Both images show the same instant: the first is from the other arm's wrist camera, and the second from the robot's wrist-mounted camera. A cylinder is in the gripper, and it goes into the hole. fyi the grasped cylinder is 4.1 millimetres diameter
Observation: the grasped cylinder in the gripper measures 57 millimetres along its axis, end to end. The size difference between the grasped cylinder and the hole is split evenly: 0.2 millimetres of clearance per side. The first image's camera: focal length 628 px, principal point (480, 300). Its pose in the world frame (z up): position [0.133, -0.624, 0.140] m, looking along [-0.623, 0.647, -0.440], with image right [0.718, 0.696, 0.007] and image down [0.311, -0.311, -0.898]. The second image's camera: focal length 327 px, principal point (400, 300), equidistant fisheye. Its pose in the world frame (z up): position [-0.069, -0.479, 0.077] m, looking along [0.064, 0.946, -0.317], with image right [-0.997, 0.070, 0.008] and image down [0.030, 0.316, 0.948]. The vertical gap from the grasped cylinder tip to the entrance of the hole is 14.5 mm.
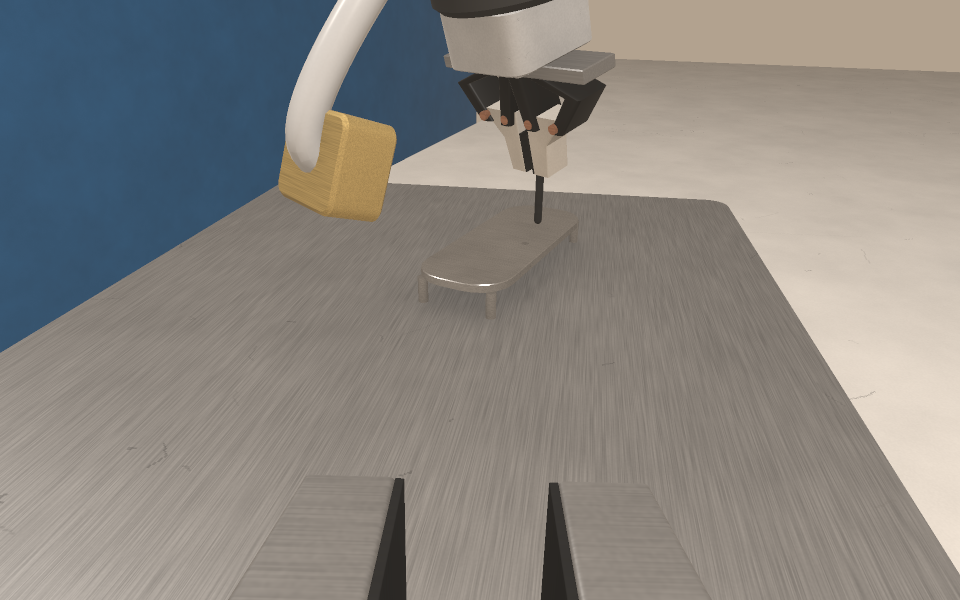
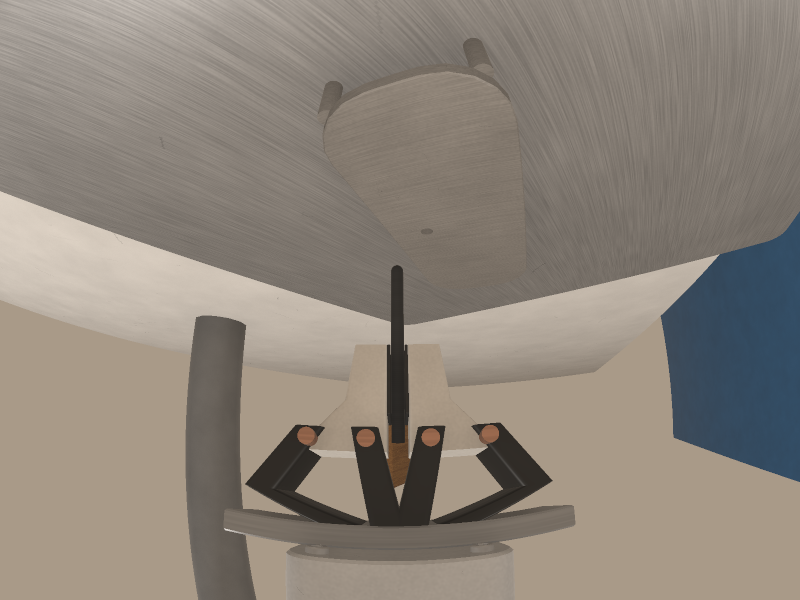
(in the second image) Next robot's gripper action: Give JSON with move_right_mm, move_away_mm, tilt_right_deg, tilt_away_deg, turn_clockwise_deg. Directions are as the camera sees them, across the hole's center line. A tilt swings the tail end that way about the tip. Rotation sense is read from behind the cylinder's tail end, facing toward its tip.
{"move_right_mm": 10.6, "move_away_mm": 2.6, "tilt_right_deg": 0, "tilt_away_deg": 0, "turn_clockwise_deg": 0}
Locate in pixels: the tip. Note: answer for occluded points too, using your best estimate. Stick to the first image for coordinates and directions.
(537, 223)
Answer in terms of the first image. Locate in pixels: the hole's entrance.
(524, 243)
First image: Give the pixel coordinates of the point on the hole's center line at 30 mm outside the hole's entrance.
(526, 189)
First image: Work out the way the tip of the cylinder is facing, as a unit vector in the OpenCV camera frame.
[-0.01, 0.90, 0.44]
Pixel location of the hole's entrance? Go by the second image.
(426, 231)
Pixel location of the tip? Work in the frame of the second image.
(397, 265)
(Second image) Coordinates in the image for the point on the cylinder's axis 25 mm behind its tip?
(397, 339)
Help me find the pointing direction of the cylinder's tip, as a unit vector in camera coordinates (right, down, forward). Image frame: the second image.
[-0.01, -0.95, 0.32]
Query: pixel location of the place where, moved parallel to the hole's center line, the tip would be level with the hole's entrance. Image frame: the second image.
(396, 228)
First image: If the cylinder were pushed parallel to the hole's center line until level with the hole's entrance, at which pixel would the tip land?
(536, 249)
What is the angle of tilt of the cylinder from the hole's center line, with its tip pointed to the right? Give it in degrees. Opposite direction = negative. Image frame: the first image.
0
